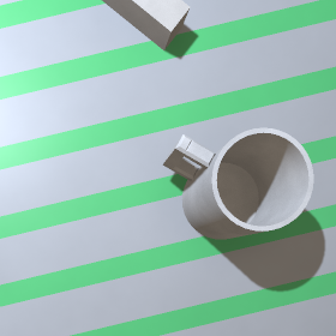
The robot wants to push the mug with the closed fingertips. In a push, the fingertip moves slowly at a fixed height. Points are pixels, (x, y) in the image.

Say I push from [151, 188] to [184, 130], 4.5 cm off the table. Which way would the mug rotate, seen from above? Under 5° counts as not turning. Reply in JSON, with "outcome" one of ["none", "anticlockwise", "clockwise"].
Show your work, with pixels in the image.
In the image, it goes mostly up.
The center of mass is at [230, 188]. Projected to the push's height, it's at [235, 185].
The push's line passes left of the center of mass.
Pushing up, left of the center of mass, turns it clockwise.
Answer: {"outcome": "clockwise"}
